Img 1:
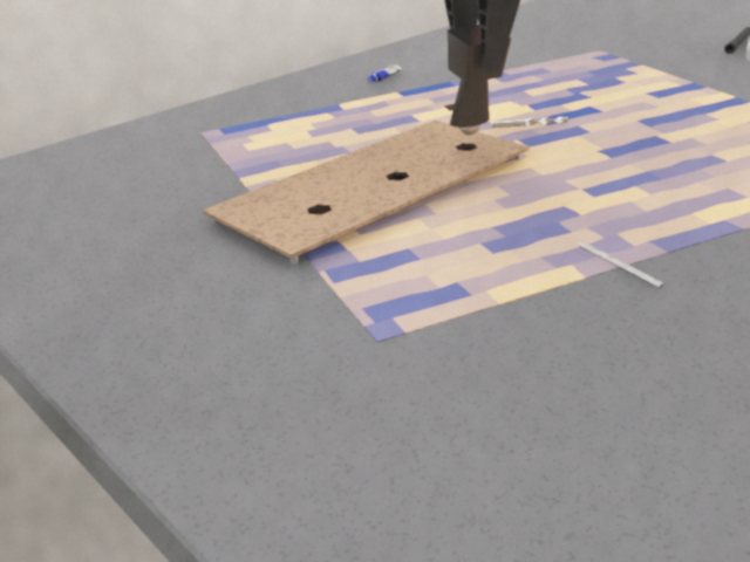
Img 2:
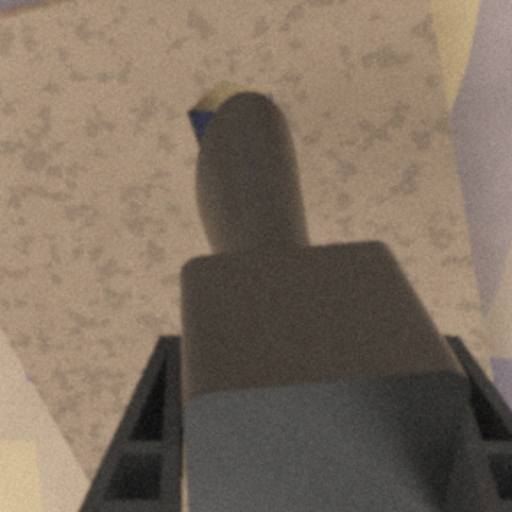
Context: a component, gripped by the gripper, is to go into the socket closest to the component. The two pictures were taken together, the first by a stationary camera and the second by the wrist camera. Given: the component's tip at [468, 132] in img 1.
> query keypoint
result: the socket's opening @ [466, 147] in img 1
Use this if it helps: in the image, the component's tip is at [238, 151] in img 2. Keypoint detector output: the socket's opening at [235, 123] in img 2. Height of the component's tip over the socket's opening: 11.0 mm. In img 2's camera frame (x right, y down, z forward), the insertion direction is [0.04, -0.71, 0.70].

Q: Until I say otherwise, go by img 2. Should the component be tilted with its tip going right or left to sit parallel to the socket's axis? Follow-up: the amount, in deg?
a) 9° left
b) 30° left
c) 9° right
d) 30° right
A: c

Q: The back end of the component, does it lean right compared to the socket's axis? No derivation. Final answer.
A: Yes

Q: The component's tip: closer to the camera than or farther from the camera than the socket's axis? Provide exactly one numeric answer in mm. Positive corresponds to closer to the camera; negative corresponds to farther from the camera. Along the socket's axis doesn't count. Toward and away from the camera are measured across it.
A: 2

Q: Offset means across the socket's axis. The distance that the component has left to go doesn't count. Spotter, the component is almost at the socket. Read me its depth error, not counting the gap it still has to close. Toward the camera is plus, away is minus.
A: +2 mm

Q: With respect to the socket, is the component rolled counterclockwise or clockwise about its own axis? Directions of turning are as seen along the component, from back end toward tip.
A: Clockwise

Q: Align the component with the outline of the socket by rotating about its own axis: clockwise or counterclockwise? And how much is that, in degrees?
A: Counterclockwise, 15°

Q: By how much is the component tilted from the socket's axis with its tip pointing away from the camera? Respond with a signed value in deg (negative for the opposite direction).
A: 2

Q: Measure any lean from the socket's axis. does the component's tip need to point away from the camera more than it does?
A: no
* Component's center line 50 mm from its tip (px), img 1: [475, 68]
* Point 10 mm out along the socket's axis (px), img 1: [466, 134]
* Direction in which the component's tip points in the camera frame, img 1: [-0.03, 0.80, 0.60]
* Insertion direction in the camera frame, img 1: [0.07, 0.87, 0.49]
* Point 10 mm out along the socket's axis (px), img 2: [234, 156]
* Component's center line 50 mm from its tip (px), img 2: [287, 348]
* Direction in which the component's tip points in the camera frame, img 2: [-0.11, -0.68, 0.72]
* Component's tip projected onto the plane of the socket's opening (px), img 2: [240, 116]
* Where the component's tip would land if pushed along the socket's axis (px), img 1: [468, 146]
